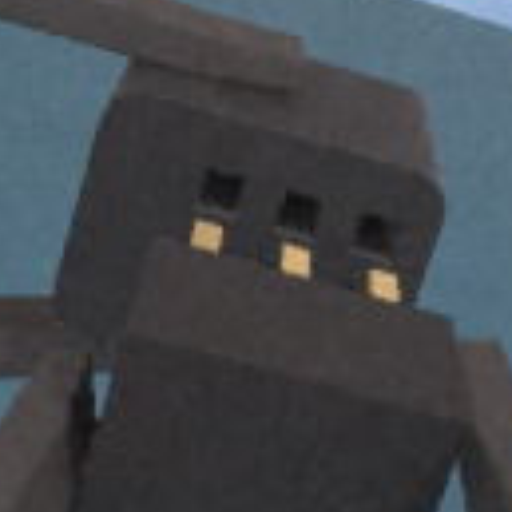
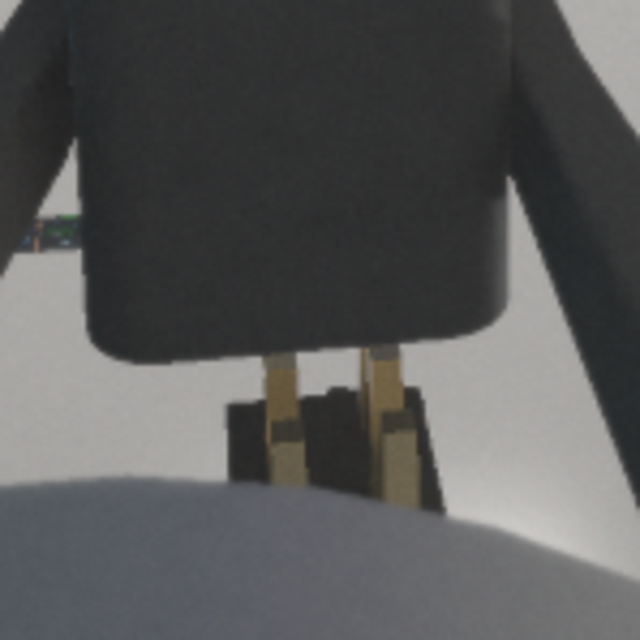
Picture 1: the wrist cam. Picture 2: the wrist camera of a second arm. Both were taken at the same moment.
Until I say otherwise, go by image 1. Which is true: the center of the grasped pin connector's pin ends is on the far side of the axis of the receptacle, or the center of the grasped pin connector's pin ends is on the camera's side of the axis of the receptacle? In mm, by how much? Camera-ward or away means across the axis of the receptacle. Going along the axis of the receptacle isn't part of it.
2.7 mm to the camera's side
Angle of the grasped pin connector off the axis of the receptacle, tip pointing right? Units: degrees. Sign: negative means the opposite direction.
0
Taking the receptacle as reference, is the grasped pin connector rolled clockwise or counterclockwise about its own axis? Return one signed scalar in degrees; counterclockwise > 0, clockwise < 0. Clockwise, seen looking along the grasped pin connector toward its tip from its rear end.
0
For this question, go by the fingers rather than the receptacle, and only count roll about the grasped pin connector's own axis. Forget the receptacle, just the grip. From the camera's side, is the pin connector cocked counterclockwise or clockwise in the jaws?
clockwise
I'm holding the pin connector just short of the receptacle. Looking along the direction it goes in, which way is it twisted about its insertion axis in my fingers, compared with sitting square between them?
Clockwise
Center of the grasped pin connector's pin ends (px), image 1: (280, 299)
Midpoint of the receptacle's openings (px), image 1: (287, 251)
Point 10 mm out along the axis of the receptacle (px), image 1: (285, 279)
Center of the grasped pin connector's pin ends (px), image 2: (333, 354)
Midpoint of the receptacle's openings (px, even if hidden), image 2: (305, 172)
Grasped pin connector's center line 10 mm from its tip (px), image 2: (334, 431)
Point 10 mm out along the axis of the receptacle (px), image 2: (307, 253)
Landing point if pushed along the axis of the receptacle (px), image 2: (328, 175)
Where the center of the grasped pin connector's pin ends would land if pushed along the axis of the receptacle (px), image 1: (286, 234)
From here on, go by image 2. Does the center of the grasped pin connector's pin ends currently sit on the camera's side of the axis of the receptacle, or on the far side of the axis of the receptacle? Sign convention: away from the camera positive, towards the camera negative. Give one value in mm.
-0.8
